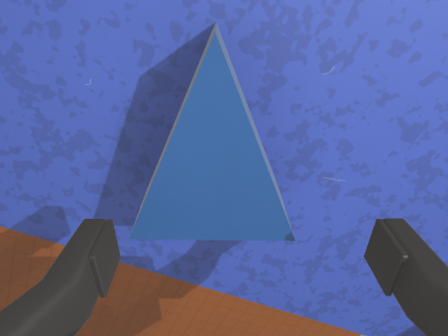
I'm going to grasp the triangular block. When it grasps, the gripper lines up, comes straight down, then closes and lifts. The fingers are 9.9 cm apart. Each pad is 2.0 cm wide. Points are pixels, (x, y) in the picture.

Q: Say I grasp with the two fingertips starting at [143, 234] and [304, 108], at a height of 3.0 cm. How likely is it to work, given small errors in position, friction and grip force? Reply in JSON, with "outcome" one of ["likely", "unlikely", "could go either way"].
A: {"outcome": "could go either way"}
